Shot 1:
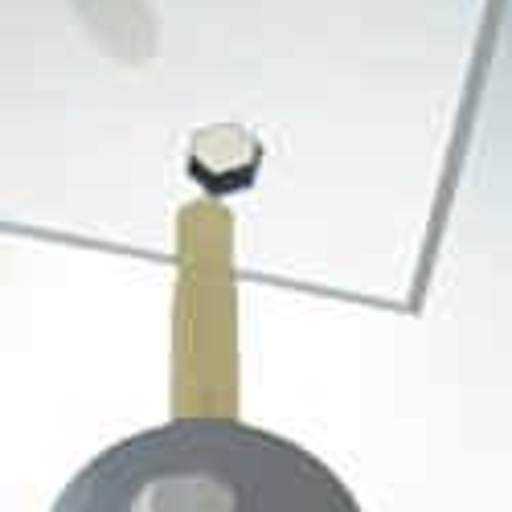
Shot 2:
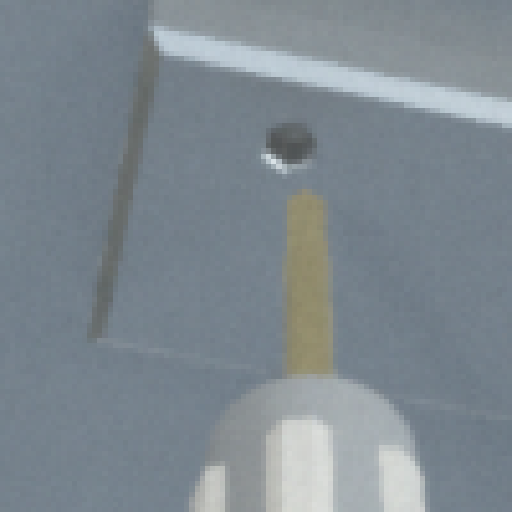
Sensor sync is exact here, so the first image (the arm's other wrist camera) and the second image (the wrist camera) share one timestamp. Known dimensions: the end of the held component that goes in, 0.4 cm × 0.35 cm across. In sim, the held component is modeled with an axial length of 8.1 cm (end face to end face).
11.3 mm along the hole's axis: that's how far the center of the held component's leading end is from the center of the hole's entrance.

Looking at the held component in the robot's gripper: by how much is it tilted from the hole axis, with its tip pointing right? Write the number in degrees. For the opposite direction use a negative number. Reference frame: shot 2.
-1
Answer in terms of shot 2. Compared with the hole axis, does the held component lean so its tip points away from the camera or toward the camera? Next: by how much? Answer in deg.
Away, 4°
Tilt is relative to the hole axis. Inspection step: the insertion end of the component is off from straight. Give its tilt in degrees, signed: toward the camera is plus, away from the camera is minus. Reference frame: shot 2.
-4°
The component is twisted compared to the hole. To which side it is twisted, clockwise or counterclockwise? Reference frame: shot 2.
Counterclockwise
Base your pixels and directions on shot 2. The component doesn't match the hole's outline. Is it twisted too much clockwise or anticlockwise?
anticlockwise
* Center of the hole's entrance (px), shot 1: (224, 161)
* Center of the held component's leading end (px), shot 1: (204, 223)
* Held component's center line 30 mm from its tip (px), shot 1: (205, 459)
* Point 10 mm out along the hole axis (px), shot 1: (228, 213)
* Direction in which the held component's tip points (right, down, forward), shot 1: [0.00, -0.45, 0.89]
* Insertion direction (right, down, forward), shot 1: [-0.02, -0.39, 0.92]
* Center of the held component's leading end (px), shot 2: (305, 208)
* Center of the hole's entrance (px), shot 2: (290, 146)
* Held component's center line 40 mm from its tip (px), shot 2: (310, 459)
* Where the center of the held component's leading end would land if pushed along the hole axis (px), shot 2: (305, 145)
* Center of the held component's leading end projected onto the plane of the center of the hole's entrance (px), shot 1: (201, 163)
